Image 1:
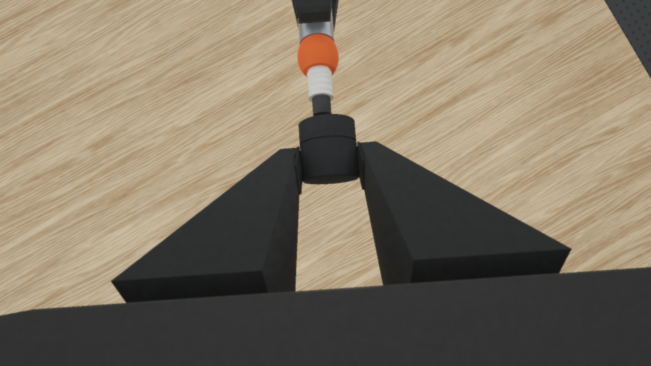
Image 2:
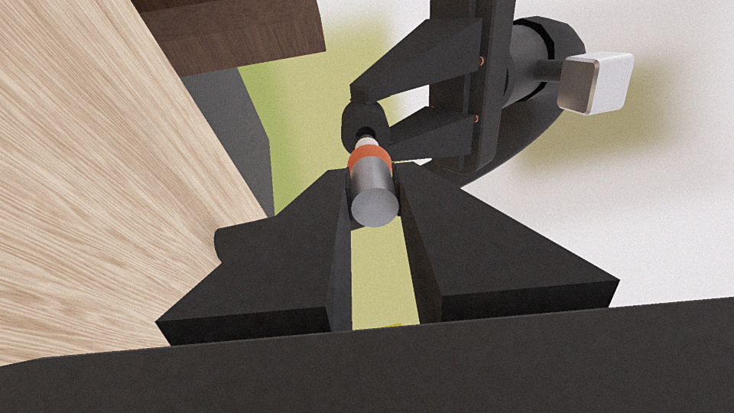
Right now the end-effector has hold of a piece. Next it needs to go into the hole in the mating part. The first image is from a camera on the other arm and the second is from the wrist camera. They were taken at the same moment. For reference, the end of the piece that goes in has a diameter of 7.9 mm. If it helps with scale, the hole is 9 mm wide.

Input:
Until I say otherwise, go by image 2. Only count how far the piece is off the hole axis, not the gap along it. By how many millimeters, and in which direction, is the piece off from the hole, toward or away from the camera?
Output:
1.5 mm away from the camera

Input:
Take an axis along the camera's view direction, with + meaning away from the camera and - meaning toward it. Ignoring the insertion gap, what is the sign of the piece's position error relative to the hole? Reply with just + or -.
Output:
+
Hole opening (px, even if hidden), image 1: (326, 124)
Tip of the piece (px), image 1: (322, 115)
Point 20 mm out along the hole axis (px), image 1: (323, 79)
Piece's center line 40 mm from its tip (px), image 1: (315, 28)
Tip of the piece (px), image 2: (366, 142)
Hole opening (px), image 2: (365, 136)
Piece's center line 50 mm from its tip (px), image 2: (373, 198)
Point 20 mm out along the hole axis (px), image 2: (368, 153)
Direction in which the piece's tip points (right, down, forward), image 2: [-0.05, -0.55, 0.83]
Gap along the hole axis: 4.2 mm
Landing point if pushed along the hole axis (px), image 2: (365, 139)
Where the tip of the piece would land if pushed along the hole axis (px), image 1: (323, 124)
